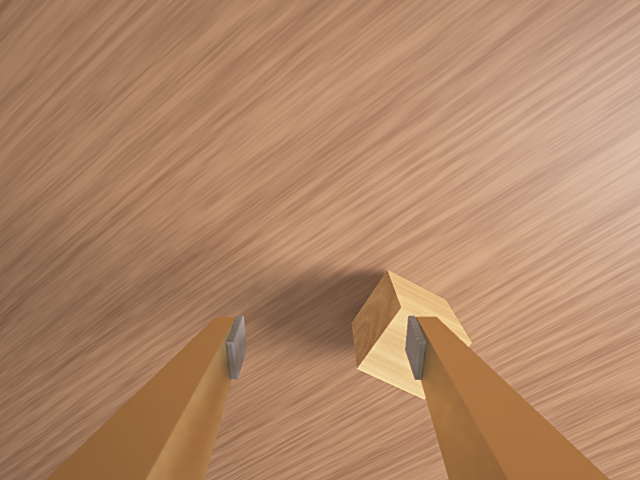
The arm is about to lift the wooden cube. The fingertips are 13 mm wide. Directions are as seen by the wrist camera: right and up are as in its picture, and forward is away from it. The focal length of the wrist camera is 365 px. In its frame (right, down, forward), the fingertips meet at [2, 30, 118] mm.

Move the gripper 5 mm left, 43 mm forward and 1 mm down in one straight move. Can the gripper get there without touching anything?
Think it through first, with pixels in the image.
Path of the gripper's tip: [325, 332] to [313, 309]
Height above the table: 41 mm to 1 mm
After 13 mm, a finger hits the wooden cube at [398, 309].
Answer: No.

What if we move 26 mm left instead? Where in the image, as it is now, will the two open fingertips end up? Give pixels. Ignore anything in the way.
[167, 332] and [327, 332]

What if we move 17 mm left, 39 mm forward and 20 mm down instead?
[224, 355] and [345, 355]
